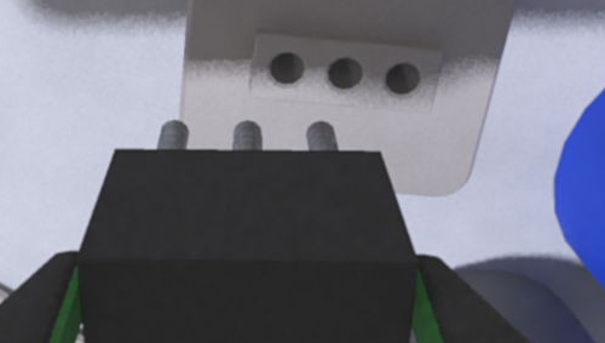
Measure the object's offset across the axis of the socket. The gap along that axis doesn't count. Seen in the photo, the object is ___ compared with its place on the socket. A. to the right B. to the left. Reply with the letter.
B
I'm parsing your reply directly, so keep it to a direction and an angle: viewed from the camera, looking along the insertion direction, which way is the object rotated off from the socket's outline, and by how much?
counterclockwise 6°
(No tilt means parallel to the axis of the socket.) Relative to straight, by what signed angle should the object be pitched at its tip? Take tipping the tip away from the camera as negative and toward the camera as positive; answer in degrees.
+2°
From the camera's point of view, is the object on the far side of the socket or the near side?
The near side
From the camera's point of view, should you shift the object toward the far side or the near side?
The far side
